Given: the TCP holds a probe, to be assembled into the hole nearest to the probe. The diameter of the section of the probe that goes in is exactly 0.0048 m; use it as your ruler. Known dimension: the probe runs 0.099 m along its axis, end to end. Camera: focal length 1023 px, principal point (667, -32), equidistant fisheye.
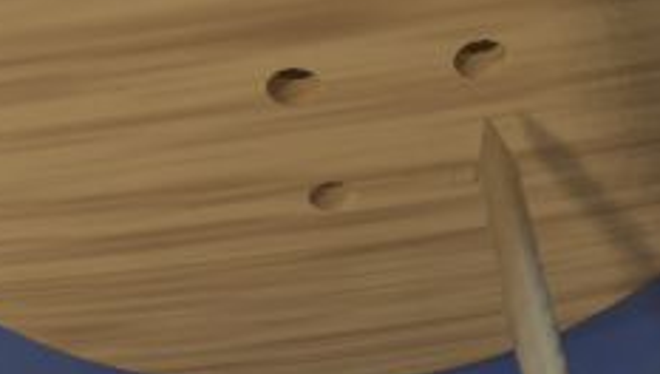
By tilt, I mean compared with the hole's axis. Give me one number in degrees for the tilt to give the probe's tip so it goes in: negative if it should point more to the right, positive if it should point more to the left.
-1.6°

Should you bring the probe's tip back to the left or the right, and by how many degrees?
The right, 1.6°

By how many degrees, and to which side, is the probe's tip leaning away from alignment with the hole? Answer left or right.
1.6 degrees, left

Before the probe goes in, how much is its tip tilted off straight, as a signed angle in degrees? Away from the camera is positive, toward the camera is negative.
-3.8°

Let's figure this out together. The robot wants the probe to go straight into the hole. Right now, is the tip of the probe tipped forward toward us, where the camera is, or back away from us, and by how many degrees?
Forward toward us, 3.8 degrees.

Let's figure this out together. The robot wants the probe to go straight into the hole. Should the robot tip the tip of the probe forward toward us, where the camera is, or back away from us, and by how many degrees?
Back away from us, 3.8 degrees.
